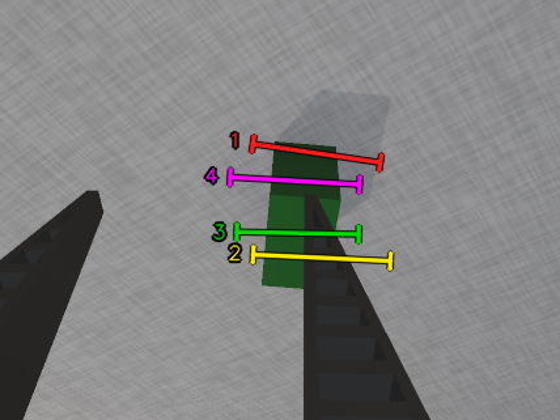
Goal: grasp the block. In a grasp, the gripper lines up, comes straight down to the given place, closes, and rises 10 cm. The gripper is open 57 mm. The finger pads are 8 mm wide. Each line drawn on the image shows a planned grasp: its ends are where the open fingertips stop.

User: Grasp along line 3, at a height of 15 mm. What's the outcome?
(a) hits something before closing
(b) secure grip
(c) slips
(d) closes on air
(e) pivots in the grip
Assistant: b
